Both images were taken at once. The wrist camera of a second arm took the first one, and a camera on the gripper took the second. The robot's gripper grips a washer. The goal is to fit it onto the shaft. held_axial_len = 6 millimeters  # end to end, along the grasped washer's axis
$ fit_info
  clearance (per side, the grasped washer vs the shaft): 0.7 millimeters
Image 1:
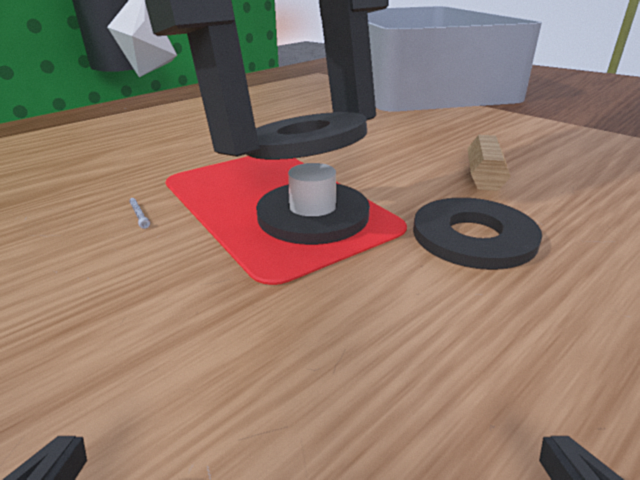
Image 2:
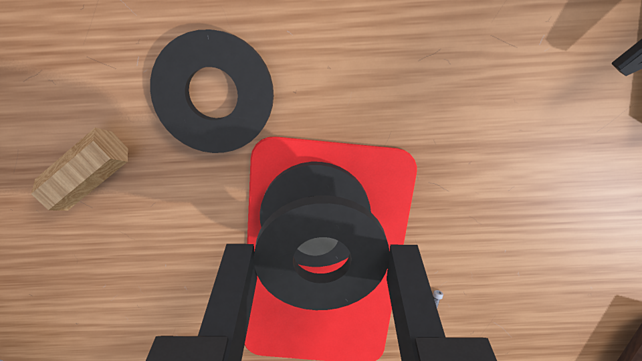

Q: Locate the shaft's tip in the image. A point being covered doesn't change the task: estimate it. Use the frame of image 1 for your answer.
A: (312, 171)
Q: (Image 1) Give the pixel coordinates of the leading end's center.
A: (305, 140)
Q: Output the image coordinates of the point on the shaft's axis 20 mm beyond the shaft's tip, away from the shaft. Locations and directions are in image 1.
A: (311, 124)
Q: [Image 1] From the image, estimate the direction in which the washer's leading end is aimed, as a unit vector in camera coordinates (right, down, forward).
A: [0.15, 0.89, 0.43]
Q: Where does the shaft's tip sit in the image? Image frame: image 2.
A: (314, 233)
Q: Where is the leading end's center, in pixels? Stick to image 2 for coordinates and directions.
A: (321, 251)
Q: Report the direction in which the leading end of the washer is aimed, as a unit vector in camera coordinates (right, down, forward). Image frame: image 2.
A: [-0.04, -0.48, 0.88]
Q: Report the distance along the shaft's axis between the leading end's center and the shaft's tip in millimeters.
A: 14 mm
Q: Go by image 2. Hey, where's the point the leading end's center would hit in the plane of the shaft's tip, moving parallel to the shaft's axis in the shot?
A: (321, 234)
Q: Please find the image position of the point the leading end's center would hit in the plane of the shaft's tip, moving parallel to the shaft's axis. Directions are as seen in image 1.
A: (306, 173)
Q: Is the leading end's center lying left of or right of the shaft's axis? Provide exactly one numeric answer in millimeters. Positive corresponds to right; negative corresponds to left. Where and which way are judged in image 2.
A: 3
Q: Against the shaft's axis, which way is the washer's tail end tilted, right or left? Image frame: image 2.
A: Right
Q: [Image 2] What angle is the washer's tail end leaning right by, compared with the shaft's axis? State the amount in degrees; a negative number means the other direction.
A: 3
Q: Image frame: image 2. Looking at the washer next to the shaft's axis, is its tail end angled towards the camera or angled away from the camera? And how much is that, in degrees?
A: 9 deg away
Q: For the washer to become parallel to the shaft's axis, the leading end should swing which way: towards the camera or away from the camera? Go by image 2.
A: Away
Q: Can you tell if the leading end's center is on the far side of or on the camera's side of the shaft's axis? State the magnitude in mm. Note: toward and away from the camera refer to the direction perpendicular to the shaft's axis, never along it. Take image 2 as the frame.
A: 0 mm
